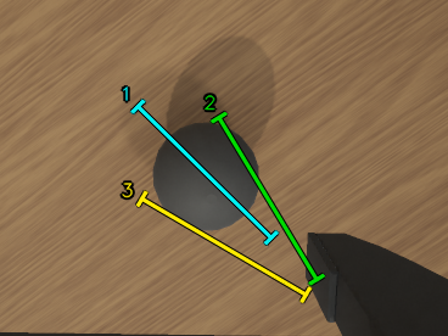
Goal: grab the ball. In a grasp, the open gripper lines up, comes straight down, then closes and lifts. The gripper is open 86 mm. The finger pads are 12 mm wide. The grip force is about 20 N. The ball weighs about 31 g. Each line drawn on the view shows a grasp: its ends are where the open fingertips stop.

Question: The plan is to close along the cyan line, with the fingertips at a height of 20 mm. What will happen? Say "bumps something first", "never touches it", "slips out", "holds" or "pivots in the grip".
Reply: holds
